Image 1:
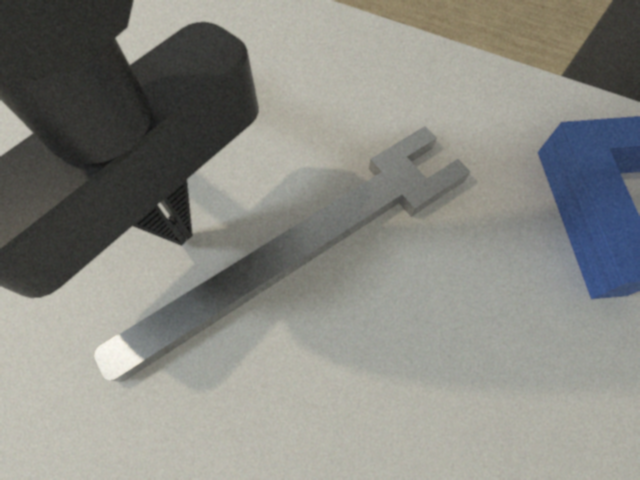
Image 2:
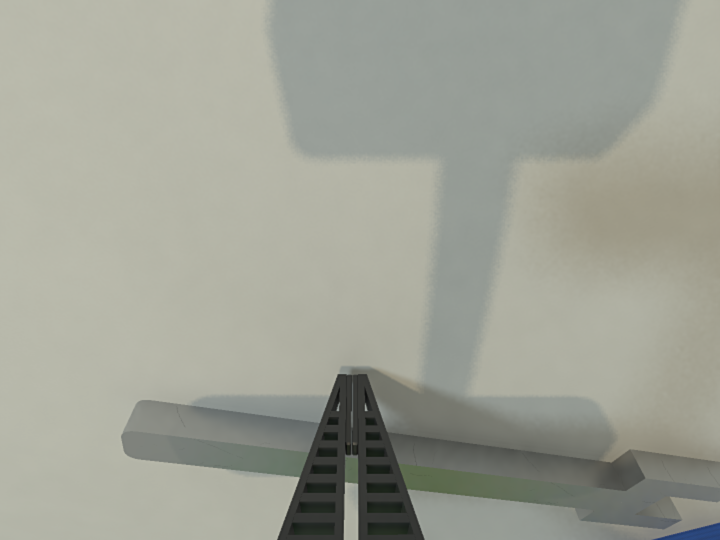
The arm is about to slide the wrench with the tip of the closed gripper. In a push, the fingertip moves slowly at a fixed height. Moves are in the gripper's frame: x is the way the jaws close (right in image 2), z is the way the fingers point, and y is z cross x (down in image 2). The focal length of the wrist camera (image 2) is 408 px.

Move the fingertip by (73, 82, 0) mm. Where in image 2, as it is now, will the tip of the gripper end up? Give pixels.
(512, 489)

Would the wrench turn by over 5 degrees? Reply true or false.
false

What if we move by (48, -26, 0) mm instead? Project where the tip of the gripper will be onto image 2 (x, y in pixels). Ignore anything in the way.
(519, 327)

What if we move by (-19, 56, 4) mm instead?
(305, 453)
